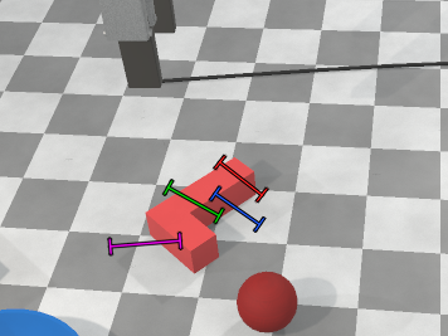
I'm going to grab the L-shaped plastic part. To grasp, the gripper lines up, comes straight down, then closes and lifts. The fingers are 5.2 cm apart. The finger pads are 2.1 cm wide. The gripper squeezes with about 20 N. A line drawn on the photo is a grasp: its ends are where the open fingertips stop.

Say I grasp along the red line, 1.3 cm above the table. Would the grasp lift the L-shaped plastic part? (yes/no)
yes
